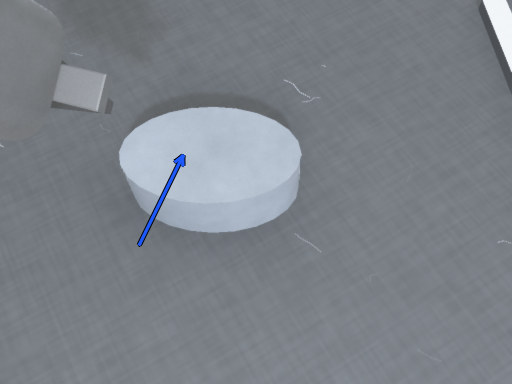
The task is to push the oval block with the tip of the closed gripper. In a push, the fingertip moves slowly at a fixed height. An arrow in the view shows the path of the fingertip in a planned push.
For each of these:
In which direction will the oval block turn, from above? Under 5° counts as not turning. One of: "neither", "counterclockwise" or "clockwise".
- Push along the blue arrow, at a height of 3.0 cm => clockwise
